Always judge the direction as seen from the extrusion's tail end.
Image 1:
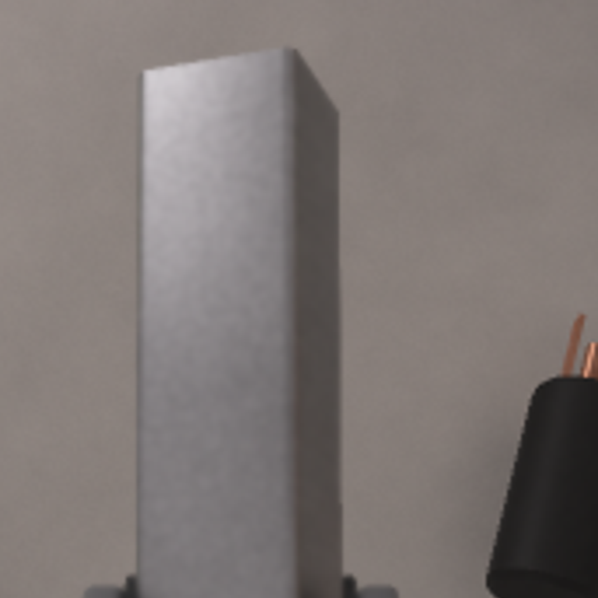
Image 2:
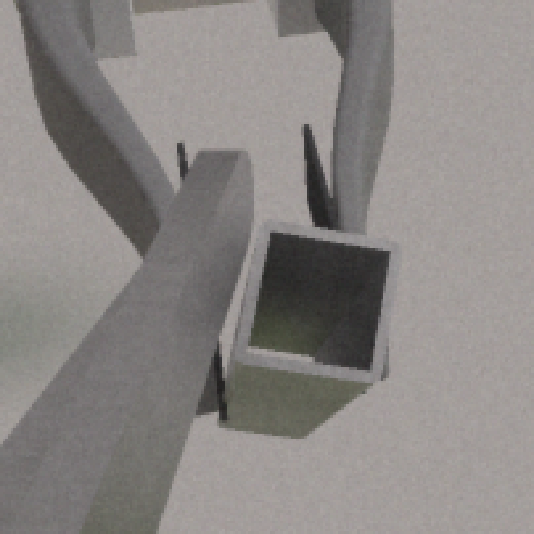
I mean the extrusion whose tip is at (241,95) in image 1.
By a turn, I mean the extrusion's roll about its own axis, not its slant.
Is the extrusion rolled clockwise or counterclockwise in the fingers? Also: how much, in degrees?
20° counterclockwise
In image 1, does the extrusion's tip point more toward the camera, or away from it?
away
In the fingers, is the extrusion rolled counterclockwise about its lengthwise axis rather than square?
yes
